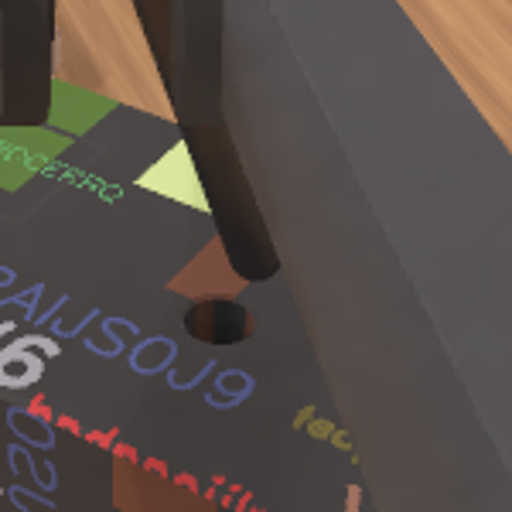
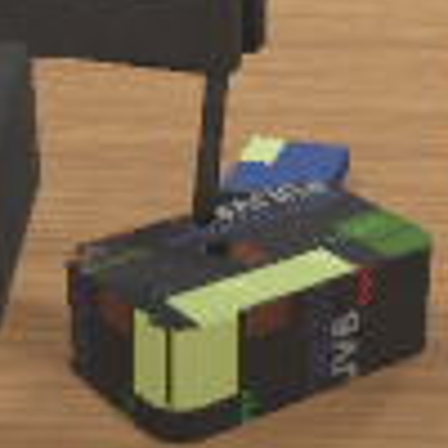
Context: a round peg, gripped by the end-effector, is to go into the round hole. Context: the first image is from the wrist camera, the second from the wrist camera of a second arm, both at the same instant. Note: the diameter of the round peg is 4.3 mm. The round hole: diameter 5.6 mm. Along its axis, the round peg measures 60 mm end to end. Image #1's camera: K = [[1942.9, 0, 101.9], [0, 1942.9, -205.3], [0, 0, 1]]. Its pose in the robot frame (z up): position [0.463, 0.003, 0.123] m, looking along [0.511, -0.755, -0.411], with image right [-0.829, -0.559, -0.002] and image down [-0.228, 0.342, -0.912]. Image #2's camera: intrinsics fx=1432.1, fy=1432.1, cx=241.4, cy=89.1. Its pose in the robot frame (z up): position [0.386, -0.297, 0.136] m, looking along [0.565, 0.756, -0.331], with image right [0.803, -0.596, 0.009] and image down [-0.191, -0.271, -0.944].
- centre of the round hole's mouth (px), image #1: [219, 318]
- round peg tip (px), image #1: [263, 274]
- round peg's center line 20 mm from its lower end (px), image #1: [186, 65]
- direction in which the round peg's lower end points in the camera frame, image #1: [0.31, 0.86, 0.40]
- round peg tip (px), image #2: [202, 225]
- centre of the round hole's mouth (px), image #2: [216, 248]
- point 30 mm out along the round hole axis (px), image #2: [217, 93]
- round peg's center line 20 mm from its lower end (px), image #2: [213, 115]
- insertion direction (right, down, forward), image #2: [-0.01, 0.94, 0.33]
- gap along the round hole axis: 5.6 mm
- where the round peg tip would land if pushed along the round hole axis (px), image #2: [202, 253]
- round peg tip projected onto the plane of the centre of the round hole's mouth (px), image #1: [261, 331]

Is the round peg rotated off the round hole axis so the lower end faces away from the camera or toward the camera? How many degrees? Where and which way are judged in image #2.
toward, 17 deg

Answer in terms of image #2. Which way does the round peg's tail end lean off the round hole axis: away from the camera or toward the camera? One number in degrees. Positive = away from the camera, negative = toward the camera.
17

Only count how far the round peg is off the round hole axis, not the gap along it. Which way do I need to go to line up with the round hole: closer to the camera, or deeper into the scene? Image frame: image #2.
Deeper into the scene.

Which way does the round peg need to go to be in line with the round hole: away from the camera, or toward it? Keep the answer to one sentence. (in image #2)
It needs to go away from the camera.

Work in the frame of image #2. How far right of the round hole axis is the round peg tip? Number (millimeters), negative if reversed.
-2.6

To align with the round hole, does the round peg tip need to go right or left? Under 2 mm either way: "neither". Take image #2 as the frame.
right

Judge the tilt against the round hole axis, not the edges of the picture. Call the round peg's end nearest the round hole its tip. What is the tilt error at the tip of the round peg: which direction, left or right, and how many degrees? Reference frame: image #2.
Left, 5°
